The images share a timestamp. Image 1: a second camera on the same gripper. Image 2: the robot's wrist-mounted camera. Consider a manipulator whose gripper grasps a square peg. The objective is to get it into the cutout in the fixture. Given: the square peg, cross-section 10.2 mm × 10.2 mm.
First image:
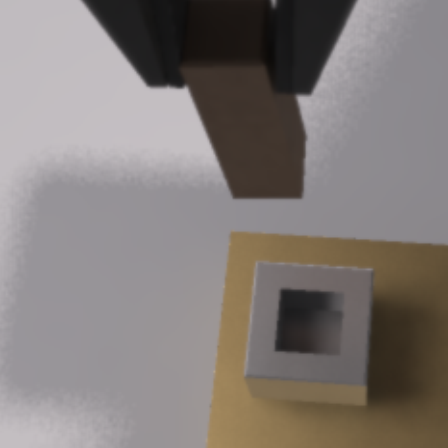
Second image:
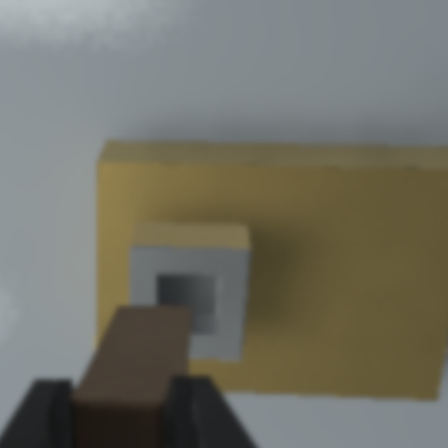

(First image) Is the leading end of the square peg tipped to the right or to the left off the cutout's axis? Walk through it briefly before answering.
Leading end at x=270, y=168
30 mm back along its center line: x=235, y=59
If it were straight, that would be at x=253, y=69
The difference has a component of 16.4 px to the left
At about 8.13 px/mm, that's 16.4 / 8.13 = 2.0 mm
Its rear end leans asin(2.0 / 30) = 4° that way, so its leading end points to the right
Answer: right
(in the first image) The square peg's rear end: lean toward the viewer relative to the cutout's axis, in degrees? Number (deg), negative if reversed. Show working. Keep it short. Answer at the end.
Leading end at x=270, y=168
30 mm back along its center line: x=235, y=59
If it were straight, that would be at x=253, y=69
The difference has a component of 13.4 px away from the viewer
At about 7.2 px/mm, that's 13.4 / 7.2 = 1.9 mm
Its rear end leans asin(1.9 / 30) = 4° that way, so its leading end points toward the viewer
Answer: -4
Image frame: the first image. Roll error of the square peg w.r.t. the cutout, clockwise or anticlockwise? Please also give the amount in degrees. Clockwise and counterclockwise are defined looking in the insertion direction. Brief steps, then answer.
Across its leading end, its midline runs from x=240, y=168 to x=301, y=168
Matched to the cutout, that would run from x=240, y=167 to x=301, y=169
So it's rolled about 2° anticlockwise
Answer: anticlockwise, 2 degrees
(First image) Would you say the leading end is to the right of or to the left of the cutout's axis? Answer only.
left
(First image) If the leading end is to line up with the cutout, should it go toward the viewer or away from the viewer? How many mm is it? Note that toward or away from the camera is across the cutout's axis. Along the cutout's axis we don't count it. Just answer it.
toward, 10.9 mm
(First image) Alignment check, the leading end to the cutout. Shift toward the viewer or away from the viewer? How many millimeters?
toward, 10.9 mm
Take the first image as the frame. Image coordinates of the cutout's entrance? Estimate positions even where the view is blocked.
x=309, y=321
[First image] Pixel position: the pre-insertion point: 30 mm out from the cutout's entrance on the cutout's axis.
x=301, y=266
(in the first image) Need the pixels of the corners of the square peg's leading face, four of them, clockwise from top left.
x=242, y=140, x=303, y=140, x=299, y=196, x=237, y=196
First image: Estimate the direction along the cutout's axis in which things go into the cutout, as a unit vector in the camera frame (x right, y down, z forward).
[0.05, 0.36, 0.93]
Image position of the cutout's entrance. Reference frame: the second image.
x=187, y=304
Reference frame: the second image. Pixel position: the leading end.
x=154, y=339
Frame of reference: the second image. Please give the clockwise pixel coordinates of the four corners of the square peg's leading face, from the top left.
x=122, y=307, x=187, y=309, x=186, y=370, x=123, y=368
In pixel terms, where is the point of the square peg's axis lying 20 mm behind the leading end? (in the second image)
x=136, y=389
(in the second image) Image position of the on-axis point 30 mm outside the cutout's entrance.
x=185, y=367
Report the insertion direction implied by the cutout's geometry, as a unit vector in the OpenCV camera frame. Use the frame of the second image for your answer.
[0.11, -0.45, 0.89]
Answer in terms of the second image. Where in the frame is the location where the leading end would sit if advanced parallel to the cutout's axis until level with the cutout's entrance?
x=163, y=250
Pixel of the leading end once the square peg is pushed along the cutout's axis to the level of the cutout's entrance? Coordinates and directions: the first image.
x=288, y=266
